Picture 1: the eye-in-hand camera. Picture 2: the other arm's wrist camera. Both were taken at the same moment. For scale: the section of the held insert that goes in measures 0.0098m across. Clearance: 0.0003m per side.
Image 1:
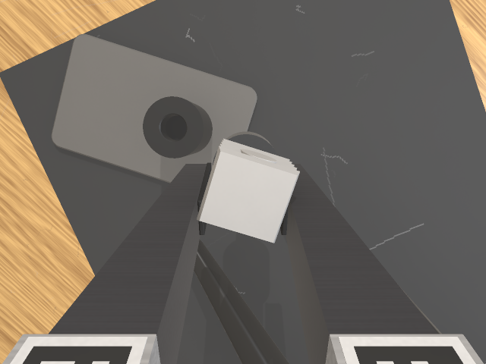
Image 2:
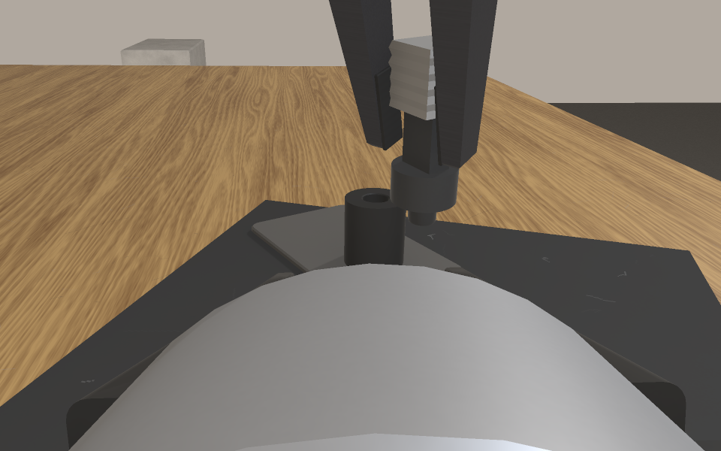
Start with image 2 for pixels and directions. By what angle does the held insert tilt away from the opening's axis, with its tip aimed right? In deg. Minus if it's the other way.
0
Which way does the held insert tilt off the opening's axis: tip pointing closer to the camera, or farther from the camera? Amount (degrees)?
5° farther
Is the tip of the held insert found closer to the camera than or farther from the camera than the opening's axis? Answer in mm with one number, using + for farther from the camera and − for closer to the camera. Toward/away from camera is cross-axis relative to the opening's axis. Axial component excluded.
-26.1
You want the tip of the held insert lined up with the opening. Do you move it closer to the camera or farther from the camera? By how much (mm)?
26.1 mm farther
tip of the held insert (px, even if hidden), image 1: [245, 158]
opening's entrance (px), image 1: [173, 127]
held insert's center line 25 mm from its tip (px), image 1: [246, 170]
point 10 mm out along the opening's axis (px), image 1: [166, 127]
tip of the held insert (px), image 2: [421, 219]
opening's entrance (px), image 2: [375, 197]
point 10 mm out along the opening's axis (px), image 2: [376, 173]
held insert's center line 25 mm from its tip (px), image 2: [425, 151]
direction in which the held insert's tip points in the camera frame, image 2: [-0.01, 0.89, 0.46]
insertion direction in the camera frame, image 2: [-0.02, 0.92, 0.38]
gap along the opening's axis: 2.1 mm
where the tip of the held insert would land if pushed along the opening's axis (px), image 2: [421, 225]
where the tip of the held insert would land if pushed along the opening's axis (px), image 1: [245, 158]
